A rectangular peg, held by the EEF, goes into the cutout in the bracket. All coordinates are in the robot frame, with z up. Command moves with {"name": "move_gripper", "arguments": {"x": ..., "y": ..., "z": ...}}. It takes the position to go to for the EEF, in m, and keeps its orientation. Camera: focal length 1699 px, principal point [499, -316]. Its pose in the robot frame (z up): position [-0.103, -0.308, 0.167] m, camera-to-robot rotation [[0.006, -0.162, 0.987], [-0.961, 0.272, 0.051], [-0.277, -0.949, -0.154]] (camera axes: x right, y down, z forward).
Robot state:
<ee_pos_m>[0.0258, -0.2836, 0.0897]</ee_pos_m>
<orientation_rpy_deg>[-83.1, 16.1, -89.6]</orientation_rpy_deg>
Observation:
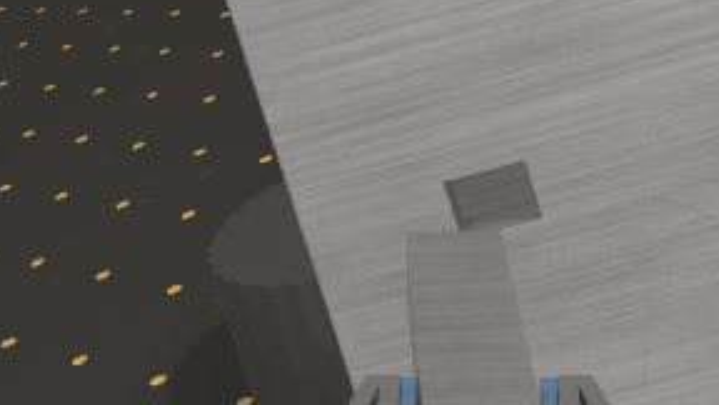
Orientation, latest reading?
[-83.1, 16.1, -89.6]
